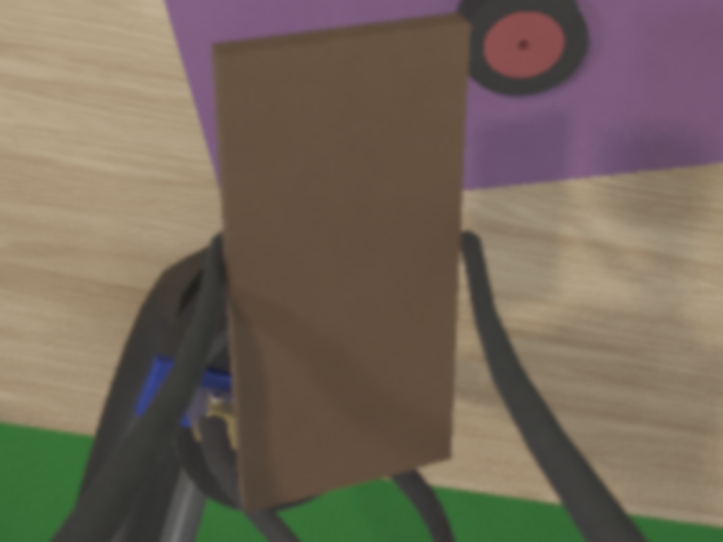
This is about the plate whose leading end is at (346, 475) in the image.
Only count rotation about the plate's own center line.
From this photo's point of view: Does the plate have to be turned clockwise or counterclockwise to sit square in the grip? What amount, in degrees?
18 deg clockwise
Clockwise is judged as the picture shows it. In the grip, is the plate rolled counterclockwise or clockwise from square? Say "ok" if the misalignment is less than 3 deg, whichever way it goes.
counterclockwise
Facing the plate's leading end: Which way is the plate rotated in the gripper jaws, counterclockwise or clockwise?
clockwise
